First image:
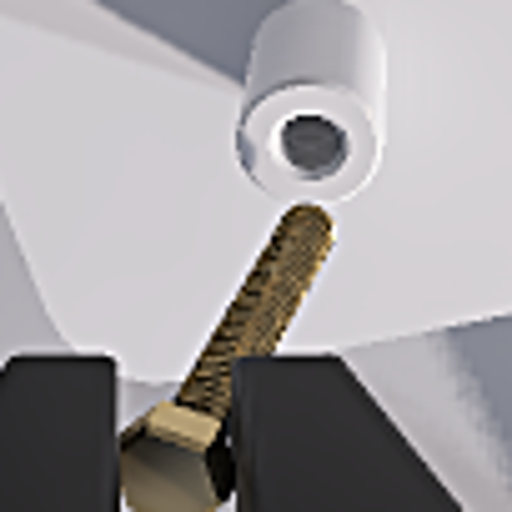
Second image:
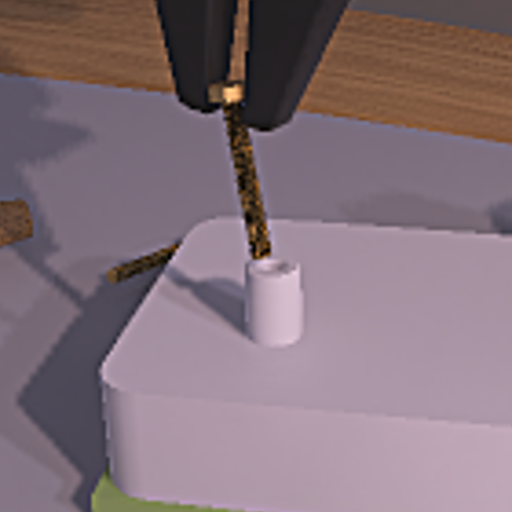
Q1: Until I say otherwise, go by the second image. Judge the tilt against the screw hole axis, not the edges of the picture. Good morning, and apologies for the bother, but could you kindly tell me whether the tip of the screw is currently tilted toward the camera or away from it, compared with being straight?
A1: Toward

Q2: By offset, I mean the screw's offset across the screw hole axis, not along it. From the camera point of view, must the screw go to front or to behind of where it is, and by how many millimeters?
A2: To behind, 4.0 mm

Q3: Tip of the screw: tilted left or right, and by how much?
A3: Right by 9°

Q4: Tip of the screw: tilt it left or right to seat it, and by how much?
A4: Left by 9°

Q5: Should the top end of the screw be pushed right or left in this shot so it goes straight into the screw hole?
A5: Right.

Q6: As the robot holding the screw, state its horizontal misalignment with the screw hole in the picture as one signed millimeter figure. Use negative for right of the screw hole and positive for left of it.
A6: +1.8 mm
